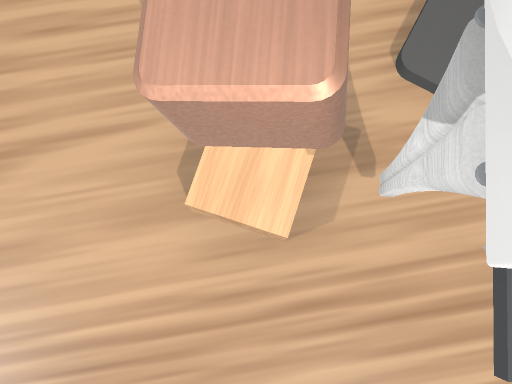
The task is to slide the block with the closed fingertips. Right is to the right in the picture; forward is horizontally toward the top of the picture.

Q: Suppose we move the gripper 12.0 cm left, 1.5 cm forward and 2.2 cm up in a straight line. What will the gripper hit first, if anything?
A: The block
